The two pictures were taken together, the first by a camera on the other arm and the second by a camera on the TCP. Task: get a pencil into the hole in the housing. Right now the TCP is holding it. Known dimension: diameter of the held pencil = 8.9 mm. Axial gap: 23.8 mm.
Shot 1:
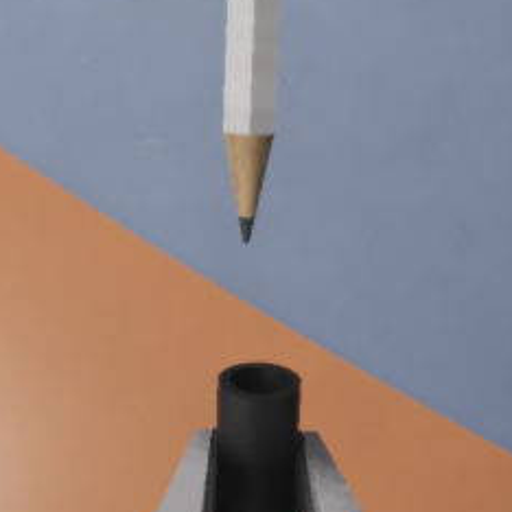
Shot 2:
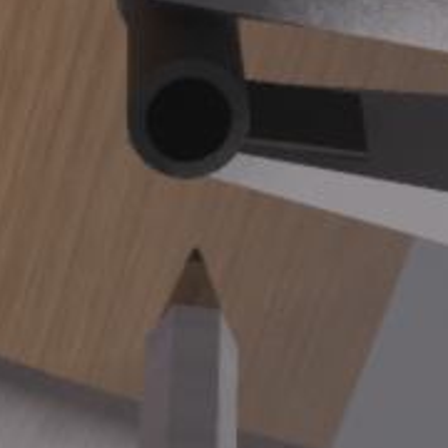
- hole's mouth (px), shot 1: (259, 380)
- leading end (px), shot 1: (246, 242)
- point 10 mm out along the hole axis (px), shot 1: (261, 324)
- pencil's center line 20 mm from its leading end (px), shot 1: (250, 113)
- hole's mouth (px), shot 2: (188, 120)
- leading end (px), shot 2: (195, 251)
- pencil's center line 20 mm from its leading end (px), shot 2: (191, 358)
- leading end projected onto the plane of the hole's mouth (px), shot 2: (189, 144)
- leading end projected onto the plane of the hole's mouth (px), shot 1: (242, 380)
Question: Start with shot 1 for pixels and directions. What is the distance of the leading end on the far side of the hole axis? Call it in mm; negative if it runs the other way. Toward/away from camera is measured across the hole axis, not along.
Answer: -1
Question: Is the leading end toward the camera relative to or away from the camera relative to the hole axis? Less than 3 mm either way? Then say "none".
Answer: none
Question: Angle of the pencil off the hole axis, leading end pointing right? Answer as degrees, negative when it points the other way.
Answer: 0
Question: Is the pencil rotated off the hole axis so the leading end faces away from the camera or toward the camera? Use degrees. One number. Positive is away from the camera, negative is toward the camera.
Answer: -3
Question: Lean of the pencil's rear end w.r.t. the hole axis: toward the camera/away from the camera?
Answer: away
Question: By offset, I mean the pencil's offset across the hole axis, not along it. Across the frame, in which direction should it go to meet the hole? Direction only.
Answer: right
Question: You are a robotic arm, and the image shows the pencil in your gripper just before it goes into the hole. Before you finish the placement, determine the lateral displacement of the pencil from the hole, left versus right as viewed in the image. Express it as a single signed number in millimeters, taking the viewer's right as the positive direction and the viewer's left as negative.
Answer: -3 mm
